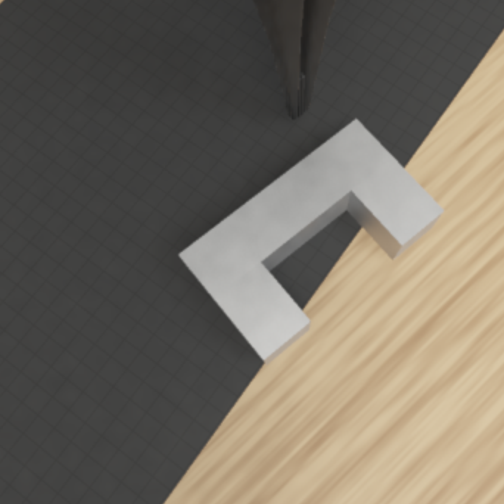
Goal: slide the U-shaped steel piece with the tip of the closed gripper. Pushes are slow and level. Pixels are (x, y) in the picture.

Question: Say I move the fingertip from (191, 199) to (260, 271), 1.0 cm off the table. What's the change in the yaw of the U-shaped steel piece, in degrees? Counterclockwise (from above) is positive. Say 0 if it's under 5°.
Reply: 21
